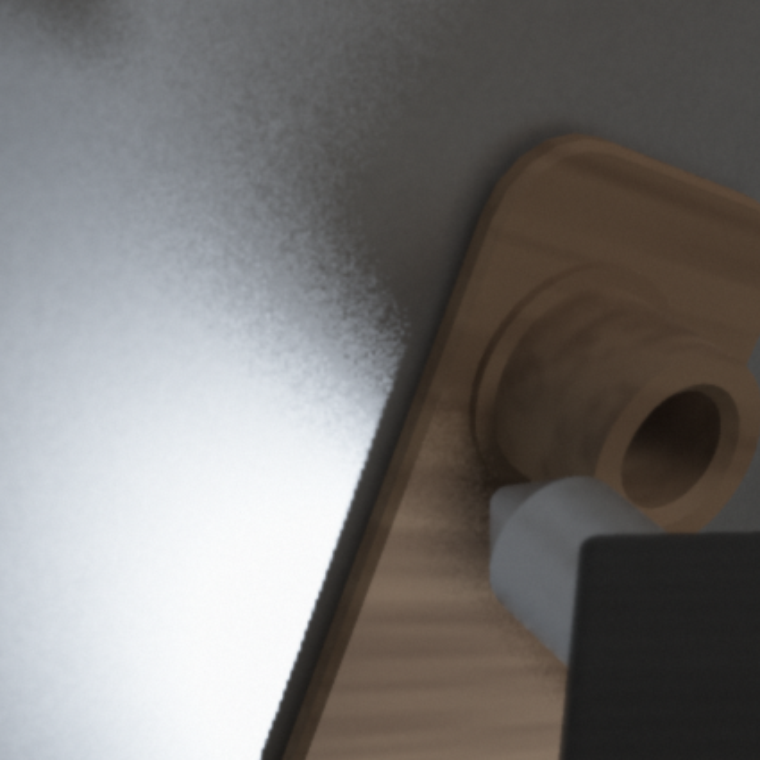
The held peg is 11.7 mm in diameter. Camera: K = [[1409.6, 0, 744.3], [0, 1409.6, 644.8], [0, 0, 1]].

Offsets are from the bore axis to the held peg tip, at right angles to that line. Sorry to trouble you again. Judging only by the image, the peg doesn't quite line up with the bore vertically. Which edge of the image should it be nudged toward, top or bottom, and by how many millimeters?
Top, 11.6 mm
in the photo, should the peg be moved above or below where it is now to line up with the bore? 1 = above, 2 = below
1
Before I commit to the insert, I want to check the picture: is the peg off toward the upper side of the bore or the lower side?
It's off toward the lower side in the picture.
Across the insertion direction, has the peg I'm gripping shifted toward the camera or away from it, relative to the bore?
It has shifted toward the camera.
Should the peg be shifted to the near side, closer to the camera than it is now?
No
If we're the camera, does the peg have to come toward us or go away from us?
away from us
